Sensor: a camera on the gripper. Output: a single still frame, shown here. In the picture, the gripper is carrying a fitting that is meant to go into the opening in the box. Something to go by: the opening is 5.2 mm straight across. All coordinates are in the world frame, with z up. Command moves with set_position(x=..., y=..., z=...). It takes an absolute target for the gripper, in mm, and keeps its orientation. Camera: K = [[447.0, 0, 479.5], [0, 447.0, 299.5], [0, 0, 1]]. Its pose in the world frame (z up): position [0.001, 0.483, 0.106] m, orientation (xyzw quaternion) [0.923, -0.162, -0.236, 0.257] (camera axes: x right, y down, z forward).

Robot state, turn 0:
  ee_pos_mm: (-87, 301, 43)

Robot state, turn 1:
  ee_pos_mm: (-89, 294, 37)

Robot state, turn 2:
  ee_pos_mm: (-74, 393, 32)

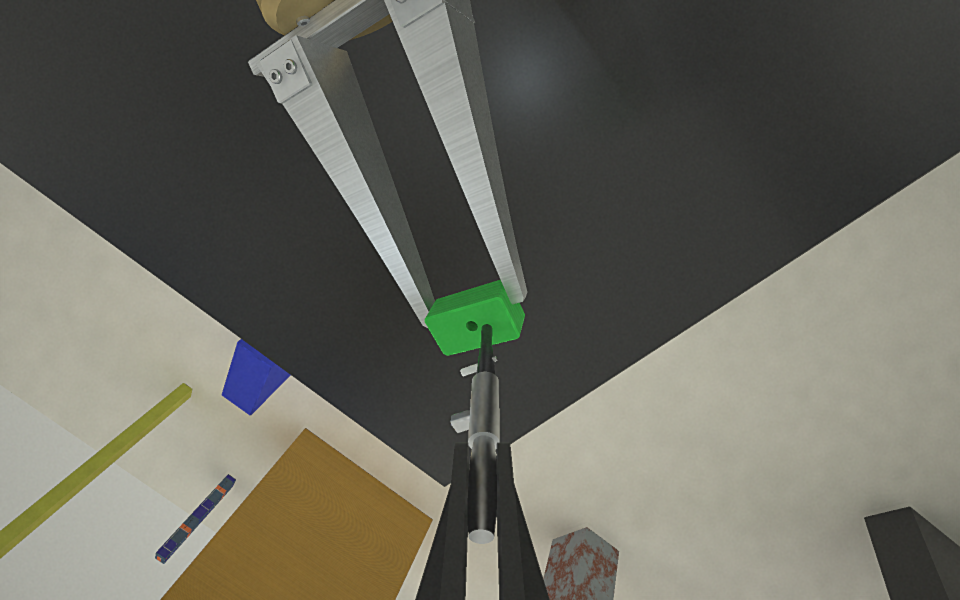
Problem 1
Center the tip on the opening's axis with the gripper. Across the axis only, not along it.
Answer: set_position(x=-80, y=395, z=33)
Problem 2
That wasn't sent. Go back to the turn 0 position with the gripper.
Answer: set_position(x=-87, y=301, z=43)
